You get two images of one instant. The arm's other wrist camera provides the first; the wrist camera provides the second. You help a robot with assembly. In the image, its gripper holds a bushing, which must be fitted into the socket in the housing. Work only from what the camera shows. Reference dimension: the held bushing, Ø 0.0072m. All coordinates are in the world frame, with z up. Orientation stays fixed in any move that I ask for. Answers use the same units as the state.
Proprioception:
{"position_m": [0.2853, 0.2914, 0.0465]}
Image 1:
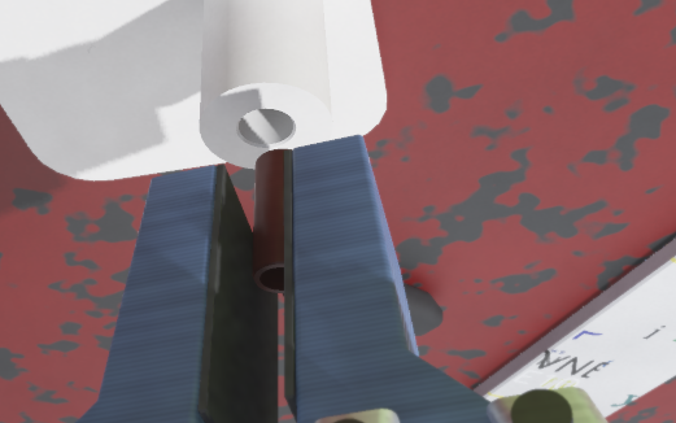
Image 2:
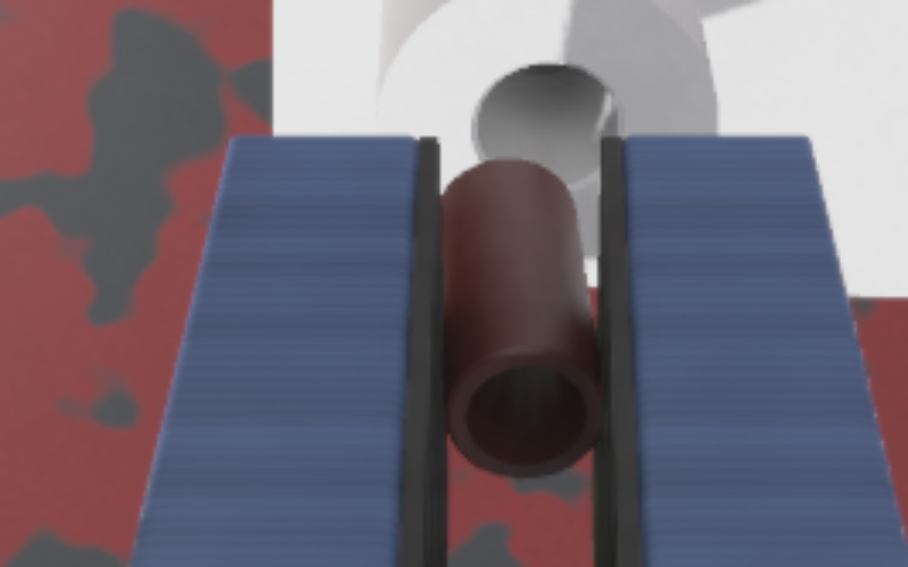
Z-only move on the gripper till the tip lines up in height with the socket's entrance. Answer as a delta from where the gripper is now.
[0.0000, 0.0000, -0.0078]
